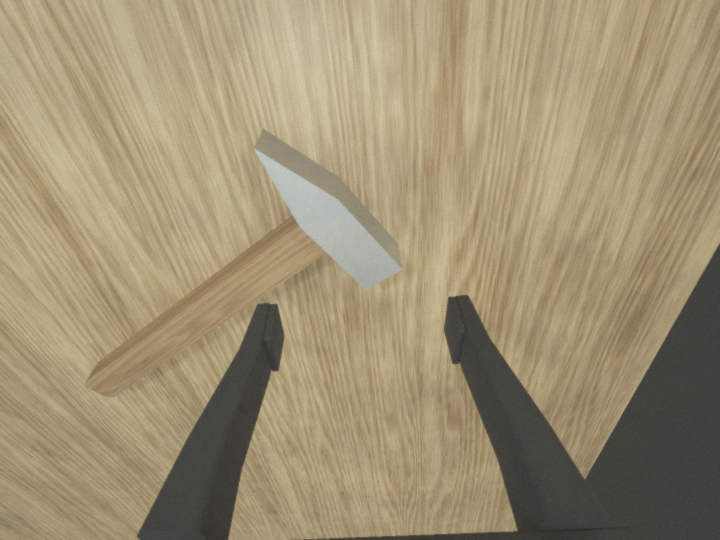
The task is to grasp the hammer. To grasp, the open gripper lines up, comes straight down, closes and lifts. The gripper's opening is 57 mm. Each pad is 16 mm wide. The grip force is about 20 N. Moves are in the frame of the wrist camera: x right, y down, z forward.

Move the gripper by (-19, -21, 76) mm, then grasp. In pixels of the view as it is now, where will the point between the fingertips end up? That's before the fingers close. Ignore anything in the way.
(326, 260)

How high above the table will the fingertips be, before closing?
14 mm

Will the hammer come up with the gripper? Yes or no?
No

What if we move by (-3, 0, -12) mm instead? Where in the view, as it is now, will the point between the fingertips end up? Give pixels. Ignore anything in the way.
(354, 320)

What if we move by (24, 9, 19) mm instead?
(424, 334)

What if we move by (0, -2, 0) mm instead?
(363, 311)

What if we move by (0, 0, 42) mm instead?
(362, 304)
